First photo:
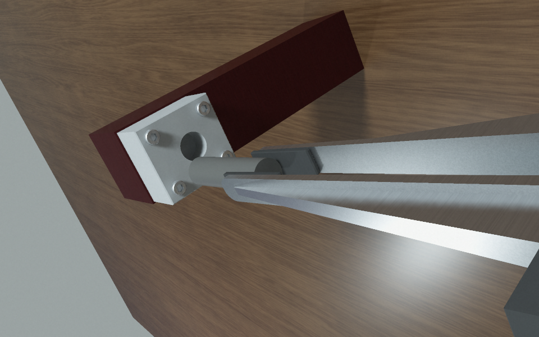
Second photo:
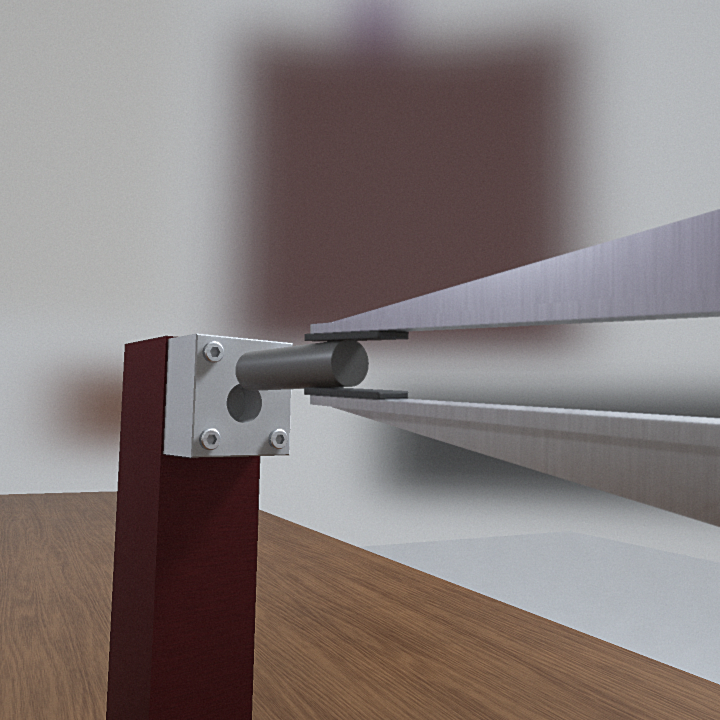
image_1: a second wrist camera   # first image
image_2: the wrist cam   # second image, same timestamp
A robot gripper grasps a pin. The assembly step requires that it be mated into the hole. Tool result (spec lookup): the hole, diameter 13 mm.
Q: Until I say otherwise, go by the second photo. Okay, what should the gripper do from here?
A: Move the pin 9.7 mm toward the bottom of the picture and 5.9 mm away from the viewer. Then guide it straight in.
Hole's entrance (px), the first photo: (193, 146)
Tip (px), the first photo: (201, 170)
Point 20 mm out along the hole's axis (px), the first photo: (216, 145)
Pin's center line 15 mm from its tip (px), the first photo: (220, 172)
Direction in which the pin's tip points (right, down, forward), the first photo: [-0.59, -0.03, 0.81]
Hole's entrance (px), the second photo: (244, 402)
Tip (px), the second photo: (252, 371)
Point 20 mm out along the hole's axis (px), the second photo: (277, 402)
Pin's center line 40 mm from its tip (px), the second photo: (332, 364)
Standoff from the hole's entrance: 16.3 mm
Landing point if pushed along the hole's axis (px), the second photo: (226, 373)
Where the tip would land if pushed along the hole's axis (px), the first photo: (183, 169)
